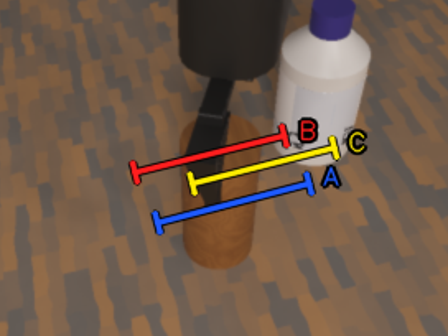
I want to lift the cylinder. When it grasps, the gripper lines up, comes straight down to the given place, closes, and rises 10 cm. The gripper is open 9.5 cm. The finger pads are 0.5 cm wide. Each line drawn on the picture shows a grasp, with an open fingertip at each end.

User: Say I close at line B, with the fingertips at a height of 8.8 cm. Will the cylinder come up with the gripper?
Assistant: Yes.
